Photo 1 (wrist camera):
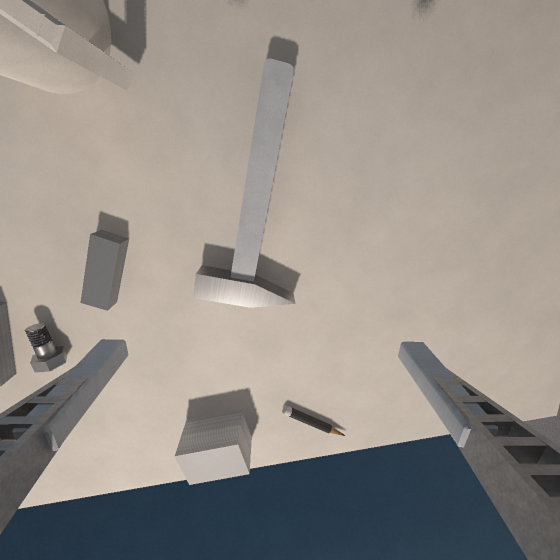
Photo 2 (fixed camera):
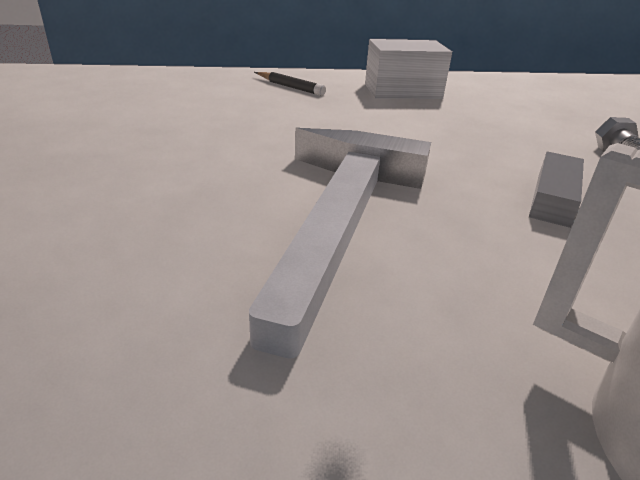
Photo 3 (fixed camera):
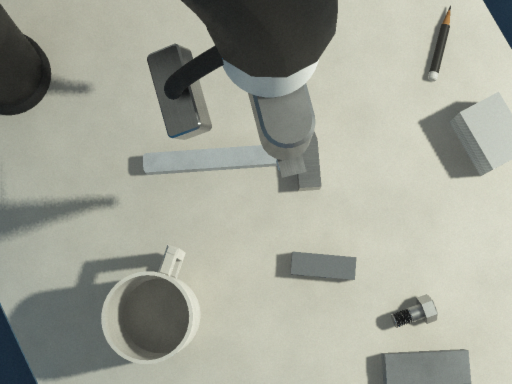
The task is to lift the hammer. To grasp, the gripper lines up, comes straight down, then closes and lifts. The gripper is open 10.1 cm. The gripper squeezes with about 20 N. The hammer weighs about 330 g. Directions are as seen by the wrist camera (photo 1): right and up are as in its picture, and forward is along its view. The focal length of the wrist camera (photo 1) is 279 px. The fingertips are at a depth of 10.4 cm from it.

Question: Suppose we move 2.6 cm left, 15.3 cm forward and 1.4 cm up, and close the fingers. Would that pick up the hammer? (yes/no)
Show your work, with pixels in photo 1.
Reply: Open fingertips: (190, 291) and (301, 293)
Their height above the table: 1.3 cm
Way in: clear.
The fingers overlap it by 1.0 cm from their tips.
Width at the pads: 7.5 cm
Once gripped, the pads press on it about 15° from head-on.
Weight: about 330 g
Center of mass: (239, 278), 1.4 cm horizontally from the middle of where it's gripped
The pads can hold that.
Answer: yes
